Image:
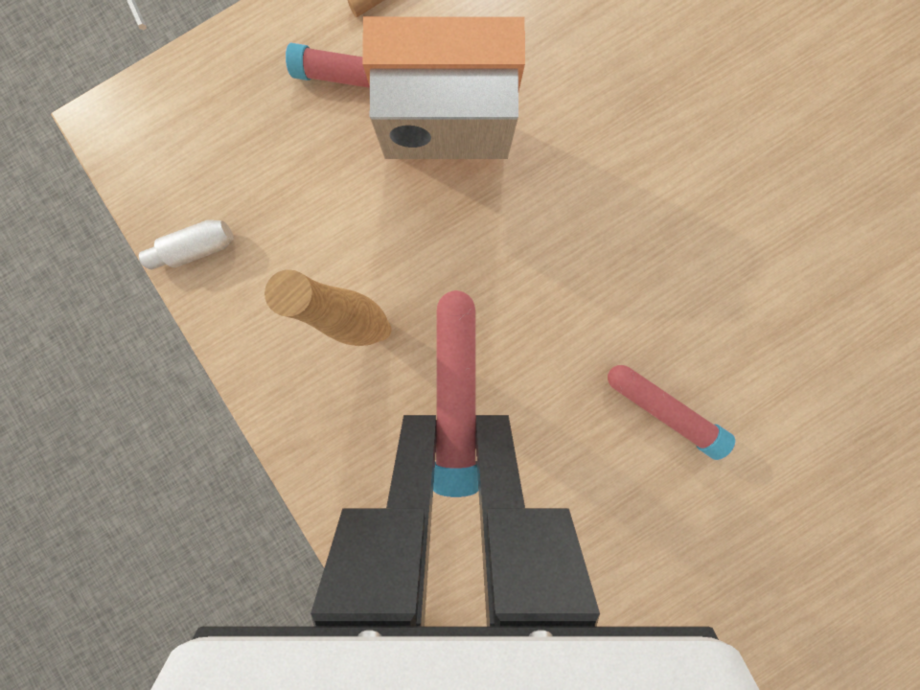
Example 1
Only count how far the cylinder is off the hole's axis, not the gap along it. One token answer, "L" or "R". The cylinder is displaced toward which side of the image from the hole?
R

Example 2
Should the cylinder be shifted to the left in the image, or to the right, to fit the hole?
It should be shifted to the left.

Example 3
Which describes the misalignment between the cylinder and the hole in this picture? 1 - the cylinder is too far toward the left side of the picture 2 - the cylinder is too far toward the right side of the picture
2

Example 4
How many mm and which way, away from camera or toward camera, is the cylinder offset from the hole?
27.3 mm toward the camera.
